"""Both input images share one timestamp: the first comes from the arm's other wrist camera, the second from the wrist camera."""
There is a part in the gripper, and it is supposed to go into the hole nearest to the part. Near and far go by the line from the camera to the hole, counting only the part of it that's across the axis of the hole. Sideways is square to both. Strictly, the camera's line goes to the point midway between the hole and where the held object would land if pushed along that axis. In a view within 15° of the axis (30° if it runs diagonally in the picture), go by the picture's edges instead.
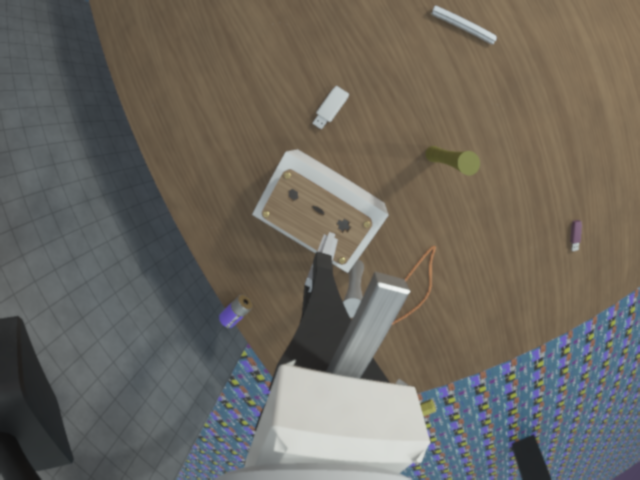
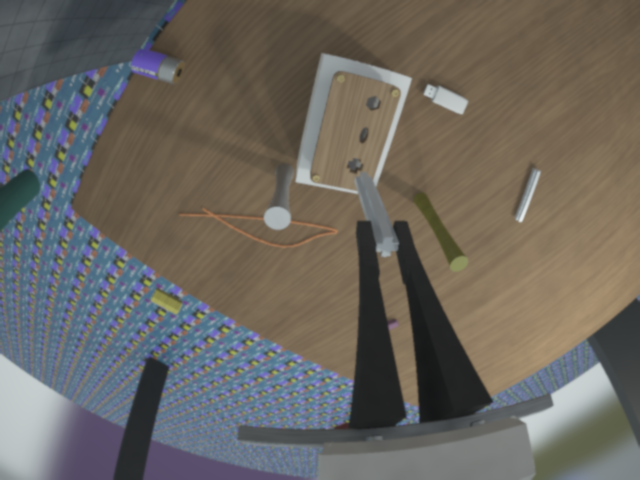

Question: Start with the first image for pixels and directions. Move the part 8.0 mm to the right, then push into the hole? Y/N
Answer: No. Roll the part 13 deg clockwise, as seen from its tail end. Then make that move, and slide it straight in.
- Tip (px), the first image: (330, 239)
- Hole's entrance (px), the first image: (343, 226)
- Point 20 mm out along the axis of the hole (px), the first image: (341, 232)
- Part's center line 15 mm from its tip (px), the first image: (328, 245)
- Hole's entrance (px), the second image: (354, 165)
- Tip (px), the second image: (362, 179)
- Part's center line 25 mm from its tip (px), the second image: (368, 195)
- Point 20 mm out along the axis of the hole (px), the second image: (358, 175)
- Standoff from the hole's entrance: 44.1 mm
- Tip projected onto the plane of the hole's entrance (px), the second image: (354, 157)
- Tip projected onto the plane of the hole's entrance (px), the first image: (334, 224)
